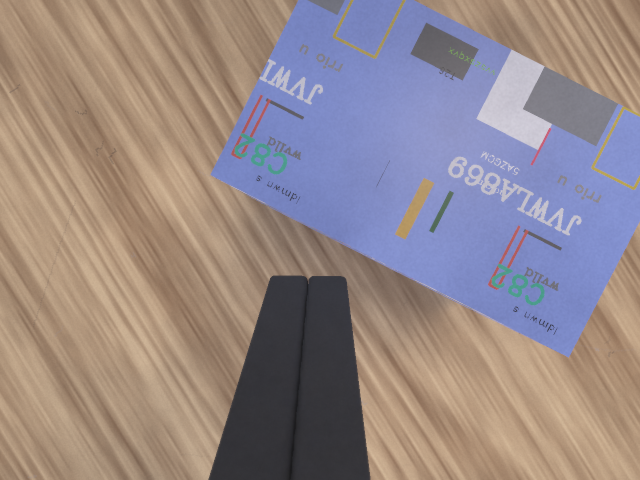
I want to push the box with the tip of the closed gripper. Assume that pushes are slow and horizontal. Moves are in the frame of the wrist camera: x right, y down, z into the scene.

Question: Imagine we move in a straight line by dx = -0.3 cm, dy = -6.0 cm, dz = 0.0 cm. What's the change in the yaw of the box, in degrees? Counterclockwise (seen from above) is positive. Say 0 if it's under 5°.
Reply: -34

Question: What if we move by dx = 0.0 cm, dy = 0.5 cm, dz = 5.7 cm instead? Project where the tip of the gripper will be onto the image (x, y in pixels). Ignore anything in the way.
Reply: (312, 284)

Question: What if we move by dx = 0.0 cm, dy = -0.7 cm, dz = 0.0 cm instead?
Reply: (308, 270)

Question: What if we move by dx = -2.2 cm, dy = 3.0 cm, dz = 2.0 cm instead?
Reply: (247, 371)

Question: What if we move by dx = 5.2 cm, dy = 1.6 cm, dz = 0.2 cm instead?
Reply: (483, 344)

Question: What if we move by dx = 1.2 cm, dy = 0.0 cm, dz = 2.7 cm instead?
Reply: (343, 281)

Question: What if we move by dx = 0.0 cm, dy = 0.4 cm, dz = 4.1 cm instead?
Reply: (311, 287)

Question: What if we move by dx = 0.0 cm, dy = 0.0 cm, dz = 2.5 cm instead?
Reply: (310, 282)
